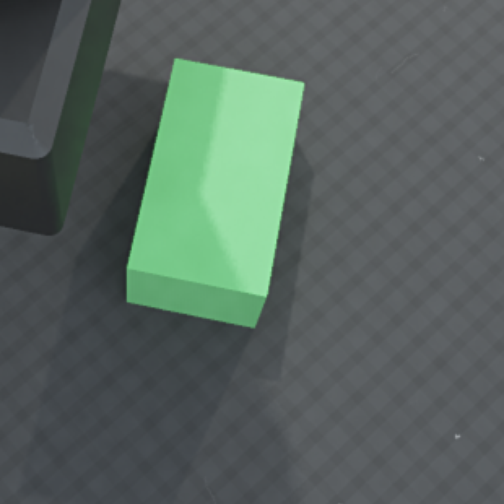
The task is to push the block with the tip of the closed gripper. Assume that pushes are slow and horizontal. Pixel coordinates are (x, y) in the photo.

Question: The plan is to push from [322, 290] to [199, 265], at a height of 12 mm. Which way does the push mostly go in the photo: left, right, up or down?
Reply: left

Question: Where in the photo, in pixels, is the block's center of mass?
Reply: [214, 193]

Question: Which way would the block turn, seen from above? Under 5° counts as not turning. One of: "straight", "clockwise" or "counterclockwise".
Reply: clockwise
